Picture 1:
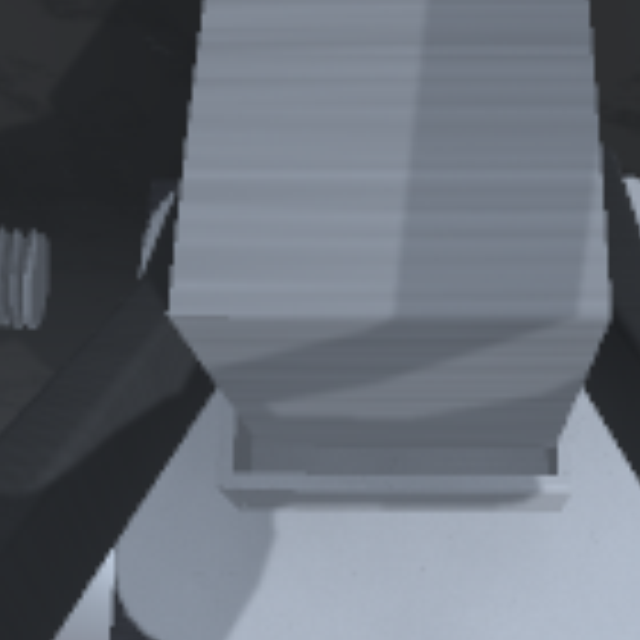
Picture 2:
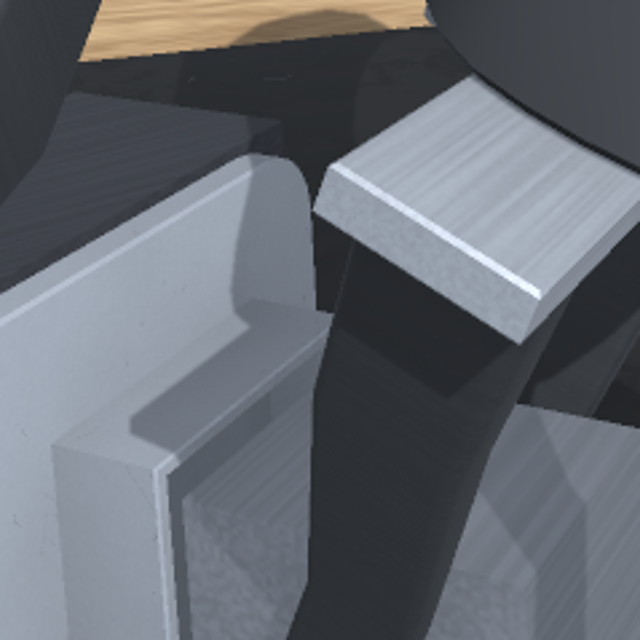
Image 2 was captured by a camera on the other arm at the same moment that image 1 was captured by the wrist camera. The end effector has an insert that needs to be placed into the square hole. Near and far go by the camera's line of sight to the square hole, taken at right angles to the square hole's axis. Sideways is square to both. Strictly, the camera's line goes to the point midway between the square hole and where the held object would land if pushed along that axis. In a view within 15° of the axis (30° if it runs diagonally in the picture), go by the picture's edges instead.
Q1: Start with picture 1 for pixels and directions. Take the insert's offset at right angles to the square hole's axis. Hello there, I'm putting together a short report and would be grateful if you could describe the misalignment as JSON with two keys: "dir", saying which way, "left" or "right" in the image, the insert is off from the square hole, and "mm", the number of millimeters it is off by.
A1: {"dir": "right", "mm": 2}

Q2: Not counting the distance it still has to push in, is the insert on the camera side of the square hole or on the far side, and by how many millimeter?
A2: On the far side, 1 mm.
